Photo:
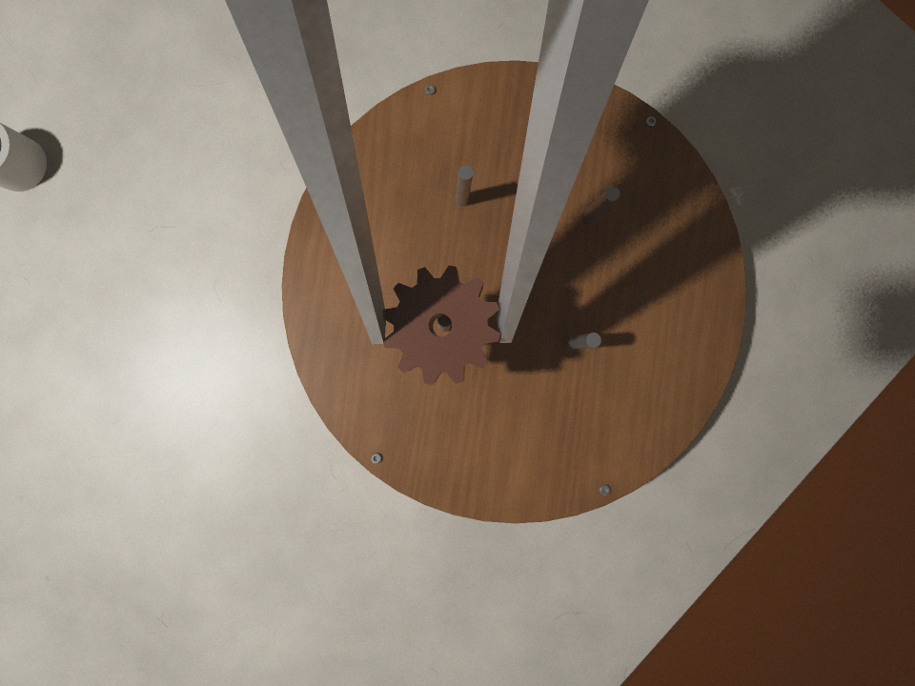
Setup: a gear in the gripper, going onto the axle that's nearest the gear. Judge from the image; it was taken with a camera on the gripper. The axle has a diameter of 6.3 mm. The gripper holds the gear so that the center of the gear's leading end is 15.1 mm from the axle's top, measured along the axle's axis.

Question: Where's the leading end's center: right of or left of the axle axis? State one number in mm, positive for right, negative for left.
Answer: -0.5
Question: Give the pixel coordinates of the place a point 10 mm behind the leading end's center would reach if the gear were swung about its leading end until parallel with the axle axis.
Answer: x=443, y=324
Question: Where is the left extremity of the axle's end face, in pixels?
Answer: x=437, y=319
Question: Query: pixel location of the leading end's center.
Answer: x=443, y=326
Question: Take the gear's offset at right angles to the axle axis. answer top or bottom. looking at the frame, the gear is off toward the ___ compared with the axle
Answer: bottom
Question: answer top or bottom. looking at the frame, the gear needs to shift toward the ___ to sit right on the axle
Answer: top
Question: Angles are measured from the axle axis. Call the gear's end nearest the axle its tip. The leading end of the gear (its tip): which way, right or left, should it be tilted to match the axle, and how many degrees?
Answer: Left, 5°
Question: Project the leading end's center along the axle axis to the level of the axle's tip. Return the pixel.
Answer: x=443, y=329
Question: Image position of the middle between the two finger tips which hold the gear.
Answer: x=441, y=330
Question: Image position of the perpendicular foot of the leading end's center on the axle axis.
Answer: x=445, y=315
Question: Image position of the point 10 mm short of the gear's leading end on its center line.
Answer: x=441, y=325
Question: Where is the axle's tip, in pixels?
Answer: x=444, y=319
